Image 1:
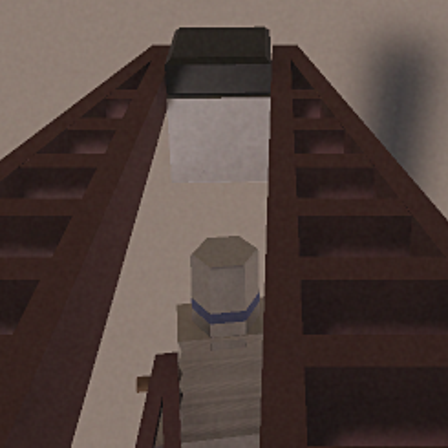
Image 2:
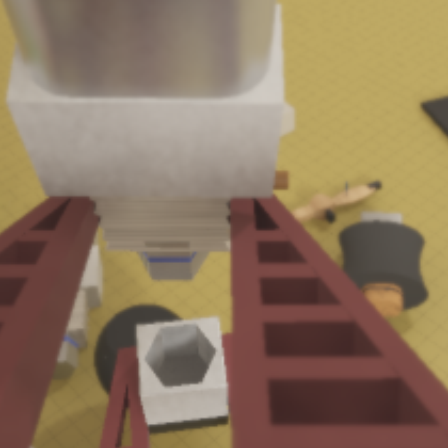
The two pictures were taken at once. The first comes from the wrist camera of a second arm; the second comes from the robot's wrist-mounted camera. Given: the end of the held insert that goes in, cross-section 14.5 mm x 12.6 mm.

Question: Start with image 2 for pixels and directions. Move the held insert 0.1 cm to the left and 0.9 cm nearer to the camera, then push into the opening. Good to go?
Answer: No. Tilt the held insert's back end 9° further from the camera, pivoting on its tip. Roll it 7° anticlockwise, as seen from its back end. Then make that move, and push it straight in.
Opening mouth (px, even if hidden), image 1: (223, 160)
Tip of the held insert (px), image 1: (224, 250)
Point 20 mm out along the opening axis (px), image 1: (226, 248)
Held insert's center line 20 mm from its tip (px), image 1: (226, 335)
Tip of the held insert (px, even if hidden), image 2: (173, 250)
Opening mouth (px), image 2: (180, 354)
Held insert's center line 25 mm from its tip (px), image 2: (166, 192)
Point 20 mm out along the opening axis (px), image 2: (174, 311)
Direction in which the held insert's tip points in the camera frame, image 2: [-0.02, 0.50, 0.86]
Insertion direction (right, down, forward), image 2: [0.00, 0.62, 0.78]
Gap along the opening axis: 2.8 cm
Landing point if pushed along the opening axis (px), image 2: (181, 315)
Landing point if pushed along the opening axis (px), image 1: (221, 136)
